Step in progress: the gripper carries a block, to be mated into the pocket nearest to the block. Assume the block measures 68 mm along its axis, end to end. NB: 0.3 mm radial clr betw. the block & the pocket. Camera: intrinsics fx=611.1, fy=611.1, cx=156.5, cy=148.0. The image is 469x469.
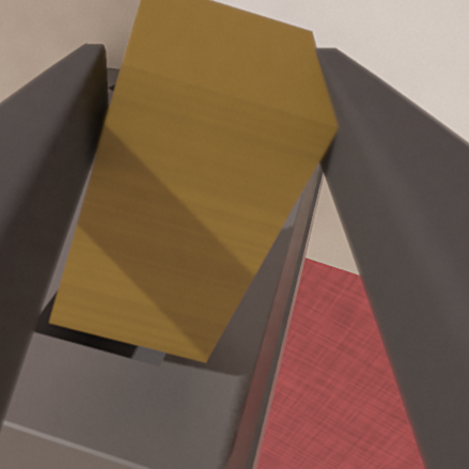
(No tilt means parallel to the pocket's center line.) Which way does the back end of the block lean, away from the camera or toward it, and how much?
Toward the camera, 10.9 degrees.
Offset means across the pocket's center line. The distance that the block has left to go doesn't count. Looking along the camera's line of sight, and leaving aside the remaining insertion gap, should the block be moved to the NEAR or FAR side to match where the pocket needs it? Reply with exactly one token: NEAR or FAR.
FAR
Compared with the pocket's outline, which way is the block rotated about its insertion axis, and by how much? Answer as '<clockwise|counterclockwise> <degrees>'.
counterclockwise 15.6
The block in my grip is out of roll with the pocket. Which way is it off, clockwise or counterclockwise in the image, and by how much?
Counterclockwise, by 15.6°.
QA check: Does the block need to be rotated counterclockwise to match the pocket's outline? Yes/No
No
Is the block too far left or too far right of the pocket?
right
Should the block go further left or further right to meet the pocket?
left
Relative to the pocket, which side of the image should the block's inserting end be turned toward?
Right
